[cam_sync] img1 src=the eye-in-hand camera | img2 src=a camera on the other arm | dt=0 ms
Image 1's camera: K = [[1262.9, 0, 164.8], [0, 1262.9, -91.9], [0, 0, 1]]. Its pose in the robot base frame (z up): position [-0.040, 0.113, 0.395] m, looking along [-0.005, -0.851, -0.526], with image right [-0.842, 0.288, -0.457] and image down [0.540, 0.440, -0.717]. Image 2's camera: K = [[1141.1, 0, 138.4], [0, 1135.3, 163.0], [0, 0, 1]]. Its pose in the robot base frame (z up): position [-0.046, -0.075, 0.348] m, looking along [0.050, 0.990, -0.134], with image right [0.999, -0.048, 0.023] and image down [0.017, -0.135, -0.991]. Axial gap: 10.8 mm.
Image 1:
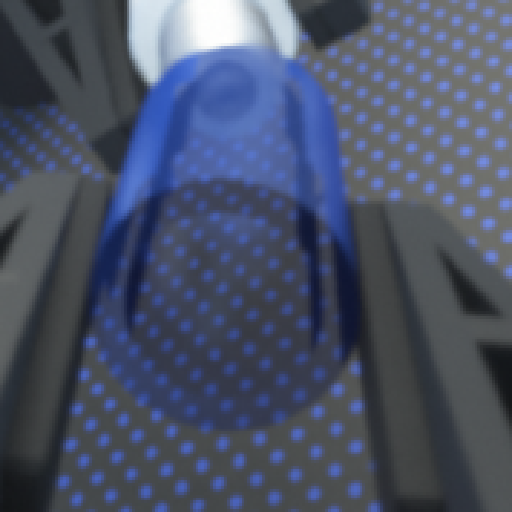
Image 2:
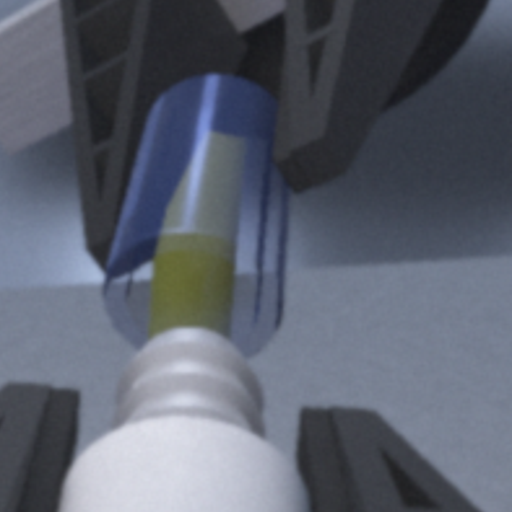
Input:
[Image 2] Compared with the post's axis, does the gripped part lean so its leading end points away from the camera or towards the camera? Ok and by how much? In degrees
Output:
Away, 5°

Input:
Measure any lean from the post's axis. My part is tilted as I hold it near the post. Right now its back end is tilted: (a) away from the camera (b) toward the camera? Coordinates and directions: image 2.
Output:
b

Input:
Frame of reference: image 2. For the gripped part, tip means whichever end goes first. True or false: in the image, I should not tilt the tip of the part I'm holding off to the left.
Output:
True

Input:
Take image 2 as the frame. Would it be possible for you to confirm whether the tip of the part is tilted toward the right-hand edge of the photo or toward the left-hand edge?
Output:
It is tilted toward the left-hand edge.

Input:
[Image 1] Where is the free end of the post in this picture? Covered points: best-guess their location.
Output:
(225,91)

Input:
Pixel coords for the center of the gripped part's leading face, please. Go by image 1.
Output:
(237,137)

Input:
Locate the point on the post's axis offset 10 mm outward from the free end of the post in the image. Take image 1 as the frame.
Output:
(234,133)

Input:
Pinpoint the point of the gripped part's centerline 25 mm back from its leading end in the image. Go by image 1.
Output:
(226,271)

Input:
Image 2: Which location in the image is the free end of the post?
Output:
(190,373)

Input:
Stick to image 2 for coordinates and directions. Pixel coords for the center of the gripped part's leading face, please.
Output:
(192,303)

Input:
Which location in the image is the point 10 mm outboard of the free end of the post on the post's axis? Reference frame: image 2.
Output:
(193,307)

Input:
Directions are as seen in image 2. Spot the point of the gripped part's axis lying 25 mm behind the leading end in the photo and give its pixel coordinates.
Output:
(215,162)

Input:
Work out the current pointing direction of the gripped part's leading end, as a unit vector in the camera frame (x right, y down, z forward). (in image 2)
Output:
[-0.14, 0.54, -0.83]

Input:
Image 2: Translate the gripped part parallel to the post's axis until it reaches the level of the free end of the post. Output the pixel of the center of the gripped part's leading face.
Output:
(188,374)

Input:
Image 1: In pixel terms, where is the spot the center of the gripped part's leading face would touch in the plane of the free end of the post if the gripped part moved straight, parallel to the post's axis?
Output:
(227,91)
